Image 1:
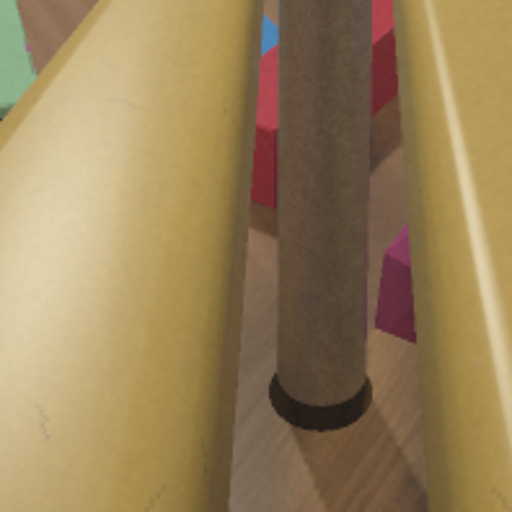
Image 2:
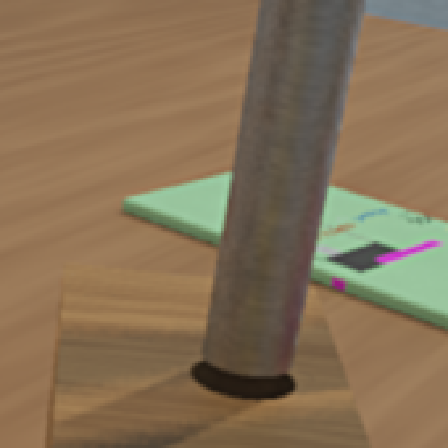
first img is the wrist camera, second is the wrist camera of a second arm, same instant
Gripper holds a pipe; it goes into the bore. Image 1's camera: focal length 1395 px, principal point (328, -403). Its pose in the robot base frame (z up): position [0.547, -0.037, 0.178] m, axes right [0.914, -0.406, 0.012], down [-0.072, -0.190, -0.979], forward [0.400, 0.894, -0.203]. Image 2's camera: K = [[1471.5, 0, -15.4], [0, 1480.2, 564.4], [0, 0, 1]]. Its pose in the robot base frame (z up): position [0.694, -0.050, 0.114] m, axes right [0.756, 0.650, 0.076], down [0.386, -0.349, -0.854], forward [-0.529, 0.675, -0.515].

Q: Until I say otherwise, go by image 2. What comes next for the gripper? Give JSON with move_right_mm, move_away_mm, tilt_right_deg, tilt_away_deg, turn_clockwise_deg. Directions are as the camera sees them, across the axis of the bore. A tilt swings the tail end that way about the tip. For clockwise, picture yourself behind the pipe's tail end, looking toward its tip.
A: {"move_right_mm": -0.1, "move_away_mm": 0.0, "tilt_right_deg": 0, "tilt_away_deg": 0, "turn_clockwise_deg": 0}
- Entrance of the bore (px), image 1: (320, 390)
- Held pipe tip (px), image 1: (321, 372)
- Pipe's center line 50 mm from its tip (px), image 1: (325, 18)
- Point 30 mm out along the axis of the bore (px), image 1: (323, 185)
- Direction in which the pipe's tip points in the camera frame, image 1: [-0.01, 0.98, 0.20]
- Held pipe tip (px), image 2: (247, 357)
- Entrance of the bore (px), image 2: (242, 378)
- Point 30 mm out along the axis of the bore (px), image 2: (285, 139)
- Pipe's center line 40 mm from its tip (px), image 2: (308, 24)
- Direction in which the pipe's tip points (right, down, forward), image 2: [-0.08, 0.86, 0.51]
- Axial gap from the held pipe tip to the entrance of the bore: 3 mm
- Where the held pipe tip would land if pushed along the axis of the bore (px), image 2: (243, 378)
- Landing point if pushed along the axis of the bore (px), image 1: (321, 390)
